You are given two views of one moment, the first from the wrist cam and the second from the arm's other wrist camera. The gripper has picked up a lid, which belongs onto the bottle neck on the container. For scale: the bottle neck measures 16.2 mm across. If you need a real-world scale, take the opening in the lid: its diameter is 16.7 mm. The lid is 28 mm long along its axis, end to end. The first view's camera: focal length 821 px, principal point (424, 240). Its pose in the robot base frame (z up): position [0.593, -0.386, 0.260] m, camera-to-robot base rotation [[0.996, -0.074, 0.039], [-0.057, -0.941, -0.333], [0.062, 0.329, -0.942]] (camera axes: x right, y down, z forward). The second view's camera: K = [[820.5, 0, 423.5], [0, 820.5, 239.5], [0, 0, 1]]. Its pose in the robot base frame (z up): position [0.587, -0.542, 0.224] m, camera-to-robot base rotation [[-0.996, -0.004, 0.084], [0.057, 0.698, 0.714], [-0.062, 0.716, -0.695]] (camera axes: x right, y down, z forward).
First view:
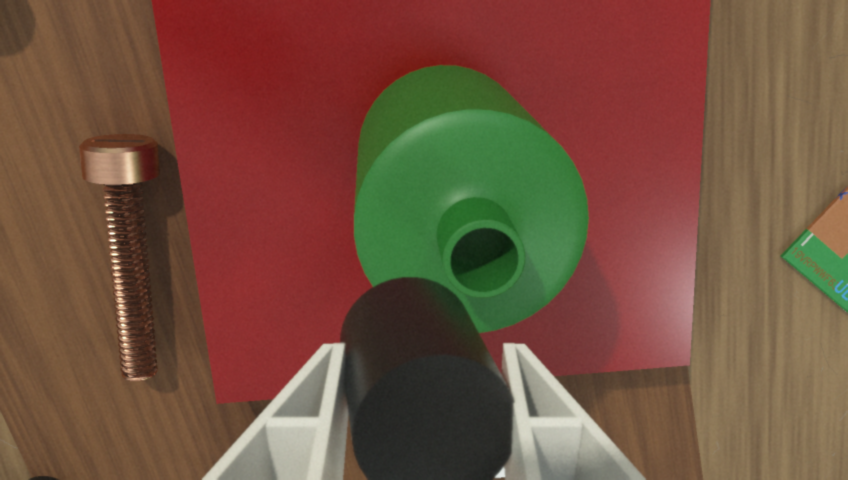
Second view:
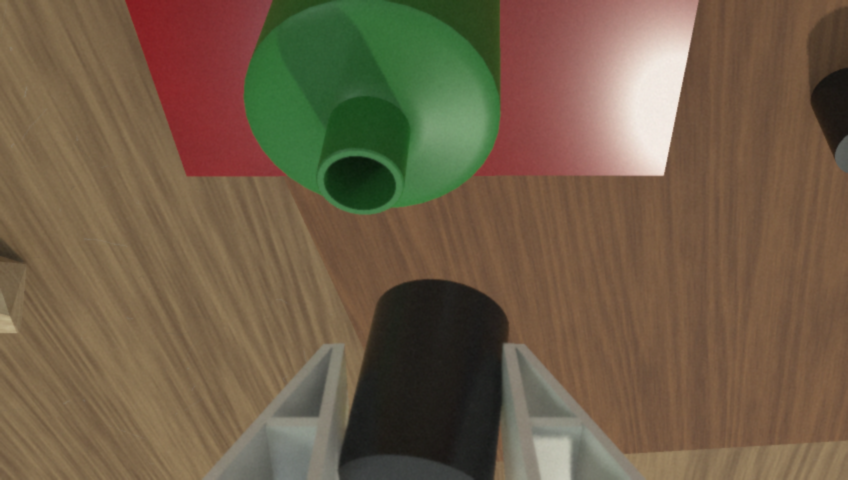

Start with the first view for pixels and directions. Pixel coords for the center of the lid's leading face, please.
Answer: (406, 339)
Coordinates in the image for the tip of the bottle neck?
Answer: (484, 260)
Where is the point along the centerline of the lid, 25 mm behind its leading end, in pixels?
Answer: (432, 418)
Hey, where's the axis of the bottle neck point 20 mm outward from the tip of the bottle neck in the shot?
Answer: (499, 301)
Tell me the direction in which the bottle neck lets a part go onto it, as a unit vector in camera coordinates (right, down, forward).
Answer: [-0.06, -0.33, 0.94]
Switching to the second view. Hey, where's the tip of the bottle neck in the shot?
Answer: (359, 183)
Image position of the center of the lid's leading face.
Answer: (441, 321)
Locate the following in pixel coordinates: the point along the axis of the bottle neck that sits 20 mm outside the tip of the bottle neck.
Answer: (345, 264)
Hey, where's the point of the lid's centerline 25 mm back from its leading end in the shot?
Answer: (416, 470)
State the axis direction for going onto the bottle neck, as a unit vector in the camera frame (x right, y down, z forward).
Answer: [0.06, -0.72, 0.70]
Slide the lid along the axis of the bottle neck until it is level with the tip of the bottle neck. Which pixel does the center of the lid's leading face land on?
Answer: (449, 184)
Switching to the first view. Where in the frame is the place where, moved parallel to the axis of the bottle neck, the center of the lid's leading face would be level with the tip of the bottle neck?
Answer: (399, 266)
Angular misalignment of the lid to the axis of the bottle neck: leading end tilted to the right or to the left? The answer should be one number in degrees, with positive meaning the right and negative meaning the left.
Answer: -5
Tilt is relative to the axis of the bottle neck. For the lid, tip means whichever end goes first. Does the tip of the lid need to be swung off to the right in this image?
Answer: Yes.
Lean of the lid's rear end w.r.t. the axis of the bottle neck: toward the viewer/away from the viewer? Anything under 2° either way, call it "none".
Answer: none
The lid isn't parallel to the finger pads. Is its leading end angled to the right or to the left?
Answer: left
